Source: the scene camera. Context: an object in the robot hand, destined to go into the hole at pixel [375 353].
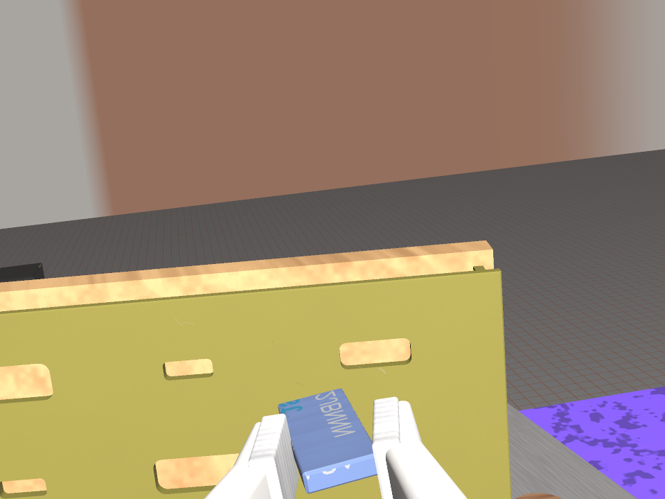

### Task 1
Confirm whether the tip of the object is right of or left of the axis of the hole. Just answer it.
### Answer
left
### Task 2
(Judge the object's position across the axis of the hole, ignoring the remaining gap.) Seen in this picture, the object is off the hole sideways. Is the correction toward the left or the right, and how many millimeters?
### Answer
Toward the right, 18 mm
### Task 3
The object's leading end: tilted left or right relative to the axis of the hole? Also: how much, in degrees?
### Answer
11.7 degrees left
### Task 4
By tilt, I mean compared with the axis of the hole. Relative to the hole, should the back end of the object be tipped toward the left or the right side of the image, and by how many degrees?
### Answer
Toward the left side, 11.7 degrees
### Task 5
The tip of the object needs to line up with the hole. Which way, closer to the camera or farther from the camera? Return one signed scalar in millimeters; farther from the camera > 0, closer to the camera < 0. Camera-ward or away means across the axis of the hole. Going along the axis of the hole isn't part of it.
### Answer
-6
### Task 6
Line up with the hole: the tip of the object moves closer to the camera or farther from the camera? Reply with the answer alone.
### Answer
closer
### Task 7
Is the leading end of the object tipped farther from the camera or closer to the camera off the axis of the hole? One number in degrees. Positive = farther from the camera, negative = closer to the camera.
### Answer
0.6
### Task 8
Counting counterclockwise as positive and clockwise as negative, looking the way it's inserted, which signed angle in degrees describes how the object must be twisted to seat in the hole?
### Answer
-5.5°
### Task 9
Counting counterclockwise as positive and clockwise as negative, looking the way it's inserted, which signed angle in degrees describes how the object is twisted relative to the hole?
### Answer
5.5°
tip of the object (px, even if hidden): (311, 404)
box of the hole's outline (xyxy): [339, 338, 411, 369]
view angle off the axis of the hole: 20.8 degrees
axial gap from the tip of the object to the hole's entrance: 20 mm
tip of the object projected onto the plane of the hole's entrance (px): (313, 375)
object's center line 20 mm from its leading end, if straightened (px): (309, 437)
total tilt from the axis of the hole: 11.7 degrees
